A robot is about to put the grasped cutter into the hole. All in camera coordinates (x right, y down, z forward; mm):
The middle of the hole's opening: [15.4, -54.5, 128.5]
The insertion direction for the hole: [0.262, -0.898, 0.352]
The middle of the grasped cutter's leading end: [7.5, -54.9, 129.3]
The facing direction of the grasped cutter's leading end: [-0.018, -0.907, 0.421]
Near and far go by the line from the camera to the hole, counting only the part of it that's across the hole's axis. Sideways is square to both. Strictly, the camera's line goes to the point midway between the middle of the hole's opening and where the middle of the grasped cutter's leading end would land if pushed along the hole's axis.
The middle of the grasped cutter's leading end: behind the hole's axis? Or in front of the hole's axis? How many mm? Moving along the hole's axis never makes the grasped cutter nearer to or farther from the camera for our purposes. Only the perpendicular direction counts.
2 mm behind
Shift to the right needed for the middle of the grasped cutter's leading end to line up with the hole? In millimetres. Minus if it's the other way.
8
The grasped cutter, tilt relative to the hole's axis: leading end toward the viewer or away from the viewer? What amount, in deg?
6° away
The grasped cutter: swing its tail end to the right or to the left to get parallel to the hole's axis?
Left
